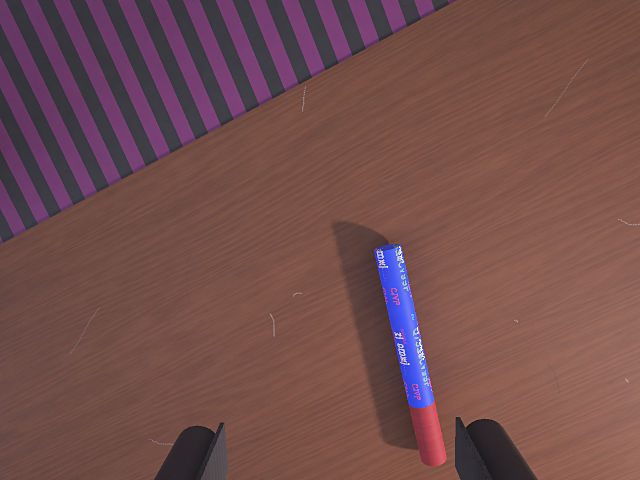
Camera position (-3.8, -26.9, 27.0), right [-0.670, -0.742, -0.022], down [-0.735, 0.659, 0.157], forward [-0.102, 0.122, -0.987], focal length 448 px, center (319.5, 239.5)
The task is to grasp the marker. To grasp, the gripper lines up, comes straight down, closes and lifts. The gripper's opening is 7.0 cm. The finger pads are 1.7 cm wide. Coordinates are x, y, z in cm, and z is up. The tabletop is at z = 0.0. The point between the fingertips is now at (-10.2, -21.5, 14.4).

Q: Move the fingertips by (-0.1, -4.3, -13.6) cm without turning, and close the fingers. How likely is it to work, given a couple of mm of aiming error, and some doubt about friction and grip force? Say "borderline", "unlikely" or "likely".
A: borderline
